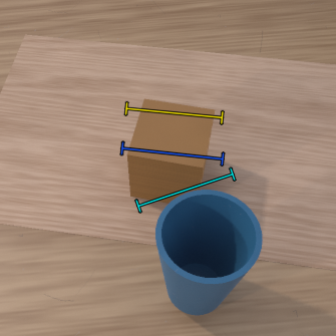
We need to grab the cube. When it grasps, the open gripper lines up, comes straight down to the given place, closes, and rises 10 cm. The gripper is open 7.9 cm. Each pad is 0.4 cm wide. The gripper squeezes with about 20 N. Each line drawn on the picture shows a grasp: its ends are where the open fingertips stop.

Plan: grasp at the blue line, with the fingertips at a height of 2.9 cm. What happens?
It's held firmly, and lifts cleanly.
